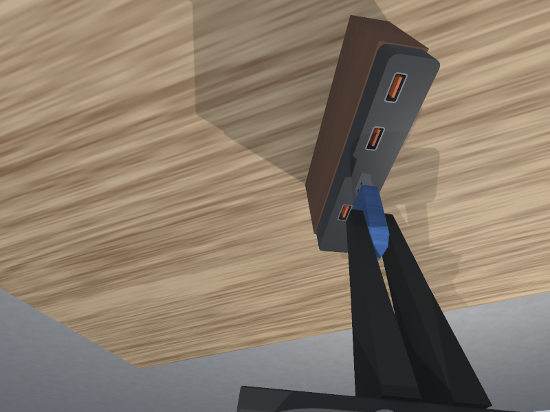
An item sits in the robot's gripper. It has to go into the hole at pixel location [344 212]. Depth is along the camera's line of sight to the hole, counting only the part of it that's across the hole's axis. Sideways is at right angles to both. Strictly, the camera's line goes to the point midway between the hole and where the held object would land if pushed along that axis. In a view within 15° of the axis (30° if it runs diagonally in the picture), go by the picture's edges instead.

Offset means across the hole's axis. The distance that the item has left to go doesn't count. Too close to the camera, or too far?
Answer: Too close.
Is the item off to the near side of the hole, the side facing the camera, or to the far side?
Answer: near
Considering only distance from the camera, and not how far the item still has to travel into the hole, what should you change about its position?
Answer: Move it farther from the camera
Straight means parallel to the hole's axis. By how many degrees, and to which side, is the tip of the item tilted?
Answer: 7° to the right
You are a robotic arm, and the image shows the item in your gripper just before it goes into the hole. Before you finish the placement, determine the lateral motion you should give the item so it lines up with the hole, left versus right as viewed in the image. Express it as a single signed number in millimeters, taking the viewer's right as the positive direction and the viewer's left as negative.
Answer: -16 mm
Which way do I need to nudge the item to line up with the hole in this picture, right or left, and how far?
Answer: Left, 16 mm
